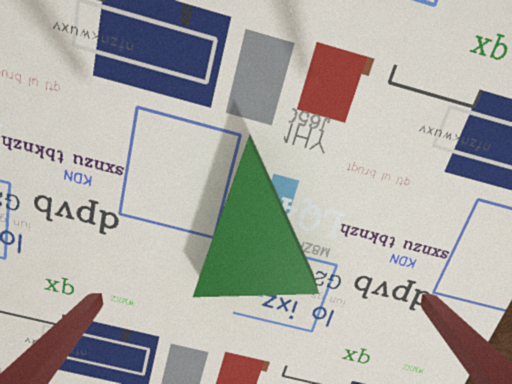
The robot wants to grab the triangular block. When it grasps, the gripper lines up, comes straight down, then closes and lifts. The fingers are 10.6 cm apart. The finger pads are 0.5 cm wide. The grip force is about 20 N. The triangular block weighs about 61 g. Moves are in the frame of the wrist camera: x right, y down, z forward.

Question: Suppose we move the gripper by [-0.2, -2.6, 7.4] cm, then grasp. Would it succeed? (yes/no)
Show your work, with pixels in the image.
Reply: Open fingertips: [159, 209] and [353, 209]
Their height above the table: 1.1 cm
Way in: clear.
The fingers overlap it by 1.1 cm from their tips.
Width at the pads: 3.3 cm
Once gripped, the pads press on it about 20° from head-on.
Weight: about 61 g
Center of mass: [253, 239], 1.8 cm horizontally from the middle of where it's gripped
The pads can hold that.
Answer: yes
